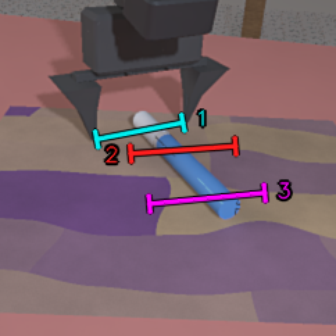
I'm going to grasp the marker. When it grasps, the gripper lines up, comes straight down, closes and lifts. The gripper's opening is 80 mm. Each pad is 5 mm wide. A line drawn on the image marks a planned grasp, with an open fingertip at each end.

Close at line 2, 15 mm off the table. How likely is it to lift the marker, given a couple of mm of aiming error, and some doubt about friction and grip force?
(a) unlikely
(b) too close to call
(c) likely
a
